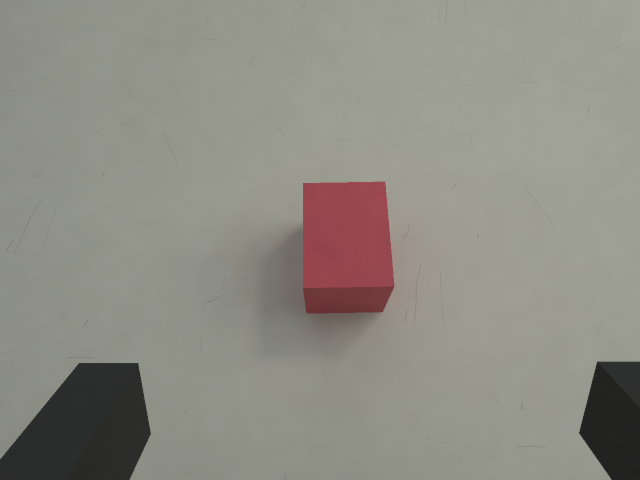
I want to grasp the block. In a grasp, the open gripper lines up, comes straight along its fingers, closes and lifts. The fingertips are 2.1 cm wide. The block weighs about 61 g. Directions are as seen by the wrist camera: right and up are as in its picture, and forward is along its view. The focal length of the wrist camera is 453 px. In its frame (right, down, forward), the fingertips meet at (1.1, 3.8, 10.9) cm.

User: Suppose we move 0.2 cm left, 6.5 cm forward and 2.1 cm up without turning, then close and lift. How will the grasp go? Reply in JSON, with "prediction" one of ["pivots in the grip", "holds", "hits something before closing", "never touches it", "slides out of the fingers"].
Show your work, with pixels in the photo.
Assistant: Open fingertips: (205, 284) and (480, 283)
Their height above the table: 4.3 cm
Way in: clear.
Between the pads: nothing. They close 0.3 cm short of it.
Answer: {"prediction": "never touches it"}

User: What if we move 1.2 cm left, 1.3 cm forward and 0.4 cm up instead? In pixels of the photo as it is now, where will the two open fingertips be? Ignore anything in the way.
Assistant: (120, 364) and (512, 363)

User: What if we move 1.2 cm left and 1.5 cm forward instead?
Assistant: (123, 379) and (511, 378)

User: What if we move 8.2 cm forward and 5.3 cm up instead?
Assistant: (220, 204) and (471, 203)
